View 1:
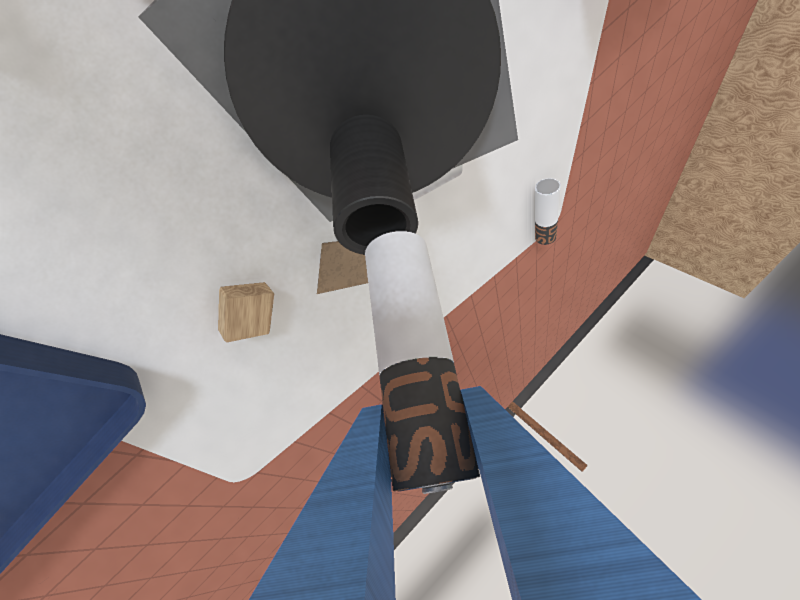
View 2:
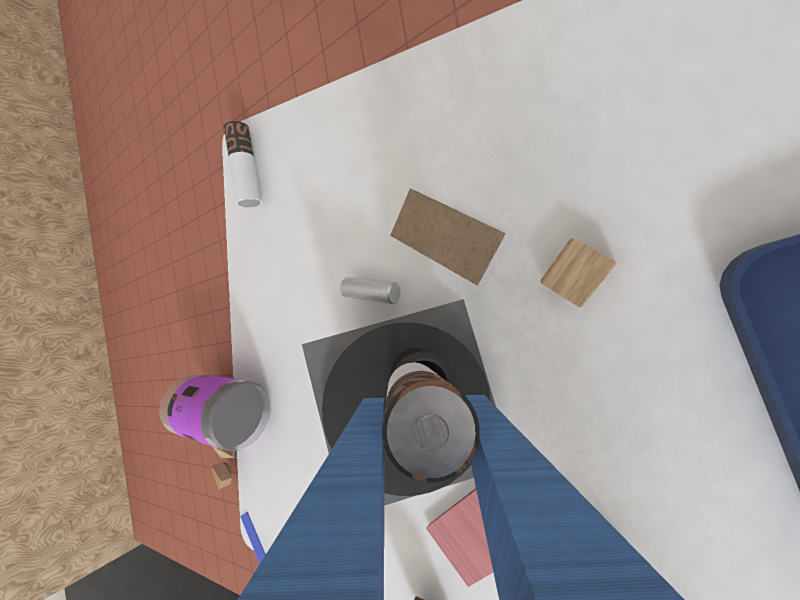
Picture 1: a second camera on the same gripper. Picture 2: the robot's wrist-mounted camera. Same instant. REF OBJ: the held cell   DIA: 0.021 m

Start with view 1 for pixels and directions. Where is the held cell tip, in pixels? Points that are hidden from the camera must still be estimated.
(396, 251)
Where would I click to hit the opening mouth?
(376, 229)
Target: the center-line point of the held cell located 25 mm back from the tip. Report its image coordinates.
(407, 317)
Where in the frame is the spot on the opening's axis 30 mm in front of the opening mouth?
(386, 302)
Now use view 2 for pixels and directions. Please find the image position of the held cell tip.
(413, 388)
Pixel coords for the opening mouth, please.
(424, 385)
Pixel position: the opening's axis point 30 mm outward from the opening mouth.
(432, 396)
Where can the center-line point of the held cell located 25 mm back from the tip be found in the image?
(417, 397)
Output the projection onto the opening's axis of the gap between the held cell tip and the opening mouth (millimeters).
10.9
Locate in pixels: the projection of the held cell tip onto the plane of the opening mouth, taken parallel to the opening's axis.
(411, 384)
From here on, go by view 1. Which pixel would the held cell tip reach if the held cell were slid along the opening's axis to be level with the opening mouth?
(392, 227)
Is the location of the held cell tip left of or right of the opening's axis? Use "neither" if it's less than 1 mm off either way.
Right
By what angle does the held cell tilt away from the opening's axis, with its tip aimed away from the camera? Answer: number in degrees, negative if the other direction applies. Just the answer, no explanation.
-1
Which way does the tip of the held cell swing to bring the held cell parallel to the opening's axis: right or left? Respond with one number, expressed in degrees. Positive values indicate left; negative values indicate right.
-1
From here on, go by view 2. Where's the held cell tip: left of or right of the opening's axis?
Left
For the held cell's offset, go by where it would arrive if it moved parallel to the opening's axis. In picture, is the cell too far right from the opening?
No
